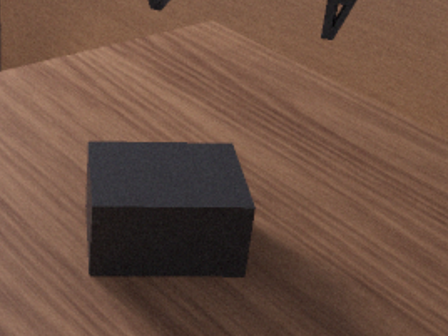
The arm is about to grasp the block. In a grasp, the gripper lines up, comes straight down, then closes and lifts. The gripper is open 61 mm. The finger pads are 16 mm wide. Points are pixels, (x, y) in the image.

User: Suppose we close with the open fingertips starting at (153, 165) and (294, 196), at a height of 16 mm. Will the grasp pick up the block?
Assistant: No.
